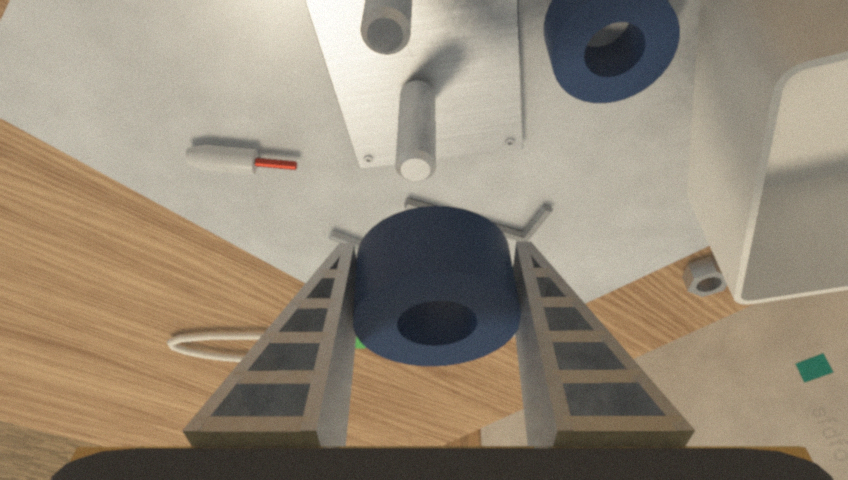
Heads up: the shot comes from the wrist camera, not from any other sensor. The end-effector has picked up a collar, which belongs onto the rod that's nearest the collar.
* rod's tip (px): [415, 170]
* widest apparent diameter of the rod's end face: 29 px
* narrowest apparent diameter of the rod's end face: 22 px
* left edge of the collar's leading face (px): [356, 261]
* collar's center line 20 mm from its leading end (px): [437, 322]
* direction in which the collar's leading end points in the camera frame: [-0.04, -0.74, 0.67]
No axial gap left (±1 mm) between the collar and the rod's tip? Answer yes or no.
no
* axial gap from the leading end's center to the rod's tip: 44.0 mm
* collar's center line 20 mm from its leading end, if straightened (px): [433, 322]
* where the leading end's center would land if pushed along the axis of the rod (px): [432, 154]
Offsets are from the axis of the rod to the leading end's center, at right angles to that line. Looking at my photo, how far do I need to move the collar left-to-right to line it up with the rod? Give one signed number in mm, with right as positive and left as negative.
-5.6 mm
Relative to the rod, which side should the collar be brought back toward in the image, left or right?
Left
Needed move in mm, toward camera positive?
-6.6 mm
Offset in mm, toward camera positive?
6.6 mm
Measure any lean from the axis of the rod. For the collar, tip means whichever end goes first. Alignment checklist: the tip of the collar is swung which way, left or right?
left
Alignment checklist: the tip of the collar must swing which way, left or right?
right
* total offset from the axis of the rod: 8.6 mm
